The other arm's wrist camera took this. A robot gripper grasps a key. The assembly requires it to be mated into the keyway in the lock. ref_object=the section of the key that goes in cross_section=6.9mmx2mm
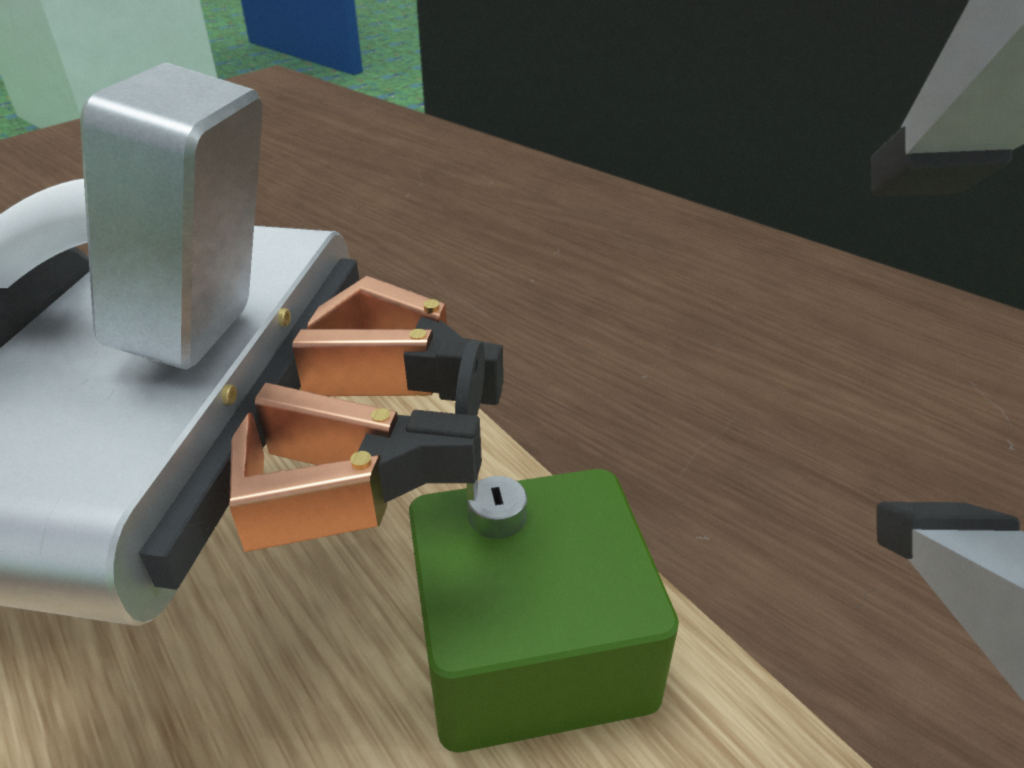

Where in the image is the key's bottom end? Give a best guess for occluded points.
[473, 497]

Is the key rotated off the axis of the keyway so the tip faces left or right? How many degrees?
1 degree left

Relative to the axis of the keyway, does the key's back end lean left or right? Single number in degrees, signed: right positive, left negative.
1

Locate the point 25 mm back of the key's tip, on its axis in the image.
[471, 439]

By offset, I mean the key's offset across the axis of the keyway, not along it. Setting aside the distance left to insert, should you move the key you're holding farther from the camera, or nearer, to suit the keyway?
Farther

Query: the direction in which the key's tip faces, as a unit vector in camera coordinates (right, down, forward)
[-0.02, 0.72, 0.69]

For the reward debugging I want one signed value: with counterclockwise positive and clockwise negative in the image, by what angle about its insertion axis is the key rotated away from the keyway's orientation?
-21°

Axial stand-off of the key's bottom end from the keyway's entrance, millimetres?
7 mm

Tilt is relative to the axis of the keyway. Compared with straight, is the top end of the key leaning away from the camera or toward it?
Toward

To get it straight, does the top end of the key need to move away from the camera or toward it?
Away

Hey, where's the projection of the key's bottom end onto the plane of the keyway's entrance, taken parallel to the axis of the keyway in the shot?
[473, 514]

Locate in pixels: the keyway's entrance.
[497, 496]

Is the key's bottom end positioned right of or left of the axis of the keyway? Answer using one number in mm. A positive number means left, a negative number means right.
7

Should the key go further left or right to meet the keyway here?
right

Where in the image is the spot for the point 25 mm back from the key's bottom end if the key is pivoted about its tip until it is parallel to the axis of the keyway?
[469, 433]

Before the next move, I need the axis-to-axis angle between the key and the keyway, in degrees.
5
